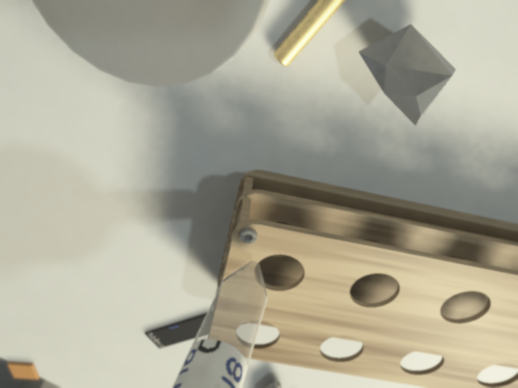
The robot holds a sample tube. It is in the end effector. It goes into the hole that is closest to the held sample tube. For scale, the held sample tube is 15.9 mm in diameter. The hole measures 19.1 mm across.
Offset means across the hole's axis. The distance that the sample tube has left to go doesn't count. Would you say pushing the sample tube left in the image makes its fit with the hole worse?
Yes

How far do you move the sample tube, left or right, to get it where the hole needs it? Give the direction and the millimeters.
9.2 mm right

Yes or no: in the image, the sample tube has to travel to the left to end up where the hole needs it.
No

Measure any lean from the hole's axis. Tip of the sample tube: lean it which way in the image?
Left

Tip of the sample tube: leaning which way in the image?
Right

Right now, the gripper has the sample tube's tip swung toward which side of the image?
Right

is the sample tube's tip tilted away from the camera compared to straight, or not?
yes

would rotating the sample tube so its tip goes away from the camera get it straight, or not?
no

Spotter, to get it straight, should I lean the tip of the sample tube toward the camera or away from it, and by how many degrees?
Toward the camera, 3°

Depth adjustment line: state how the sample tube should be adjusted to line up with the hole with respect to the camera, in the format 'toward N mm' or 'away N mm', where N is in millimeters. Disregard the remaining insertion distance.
away 8.7 mm
